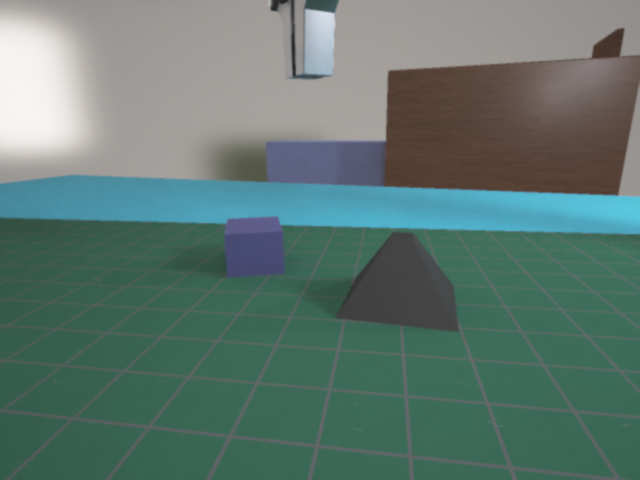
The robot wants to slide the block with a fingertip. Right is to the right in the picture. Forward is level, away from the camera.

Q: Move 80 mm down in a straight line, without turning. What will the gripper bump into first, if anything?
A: Nothing
